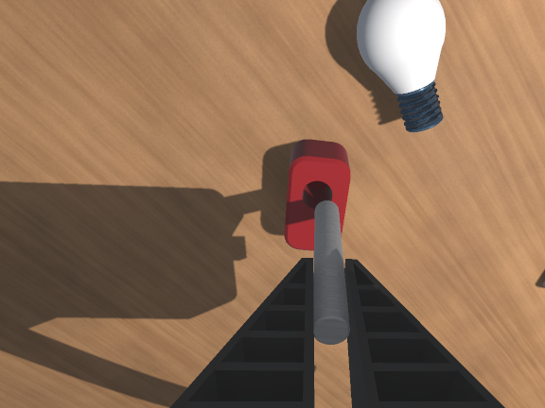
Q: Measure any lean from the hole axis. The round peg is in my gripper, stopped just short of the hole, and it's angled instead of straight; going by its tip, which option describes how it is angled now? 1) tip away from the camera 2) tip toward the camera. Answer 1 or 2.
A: 1
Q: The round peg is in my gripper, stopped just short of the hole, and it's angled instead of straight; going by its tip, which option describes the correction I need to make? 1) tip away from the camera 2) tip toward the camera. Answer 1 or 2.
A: 2
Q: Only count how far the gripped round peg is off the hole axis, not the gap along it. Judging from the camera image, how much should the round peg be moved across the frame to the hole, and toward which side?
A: 4 mm toward the left
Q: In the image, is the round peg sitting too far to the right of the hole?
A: Yes
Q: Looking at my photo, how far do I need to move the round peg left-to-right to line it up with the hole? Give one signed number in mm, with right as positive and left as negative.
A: -4 mm
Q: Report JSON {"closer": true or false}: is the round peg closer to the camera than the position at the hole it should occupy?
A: {"closer": false}
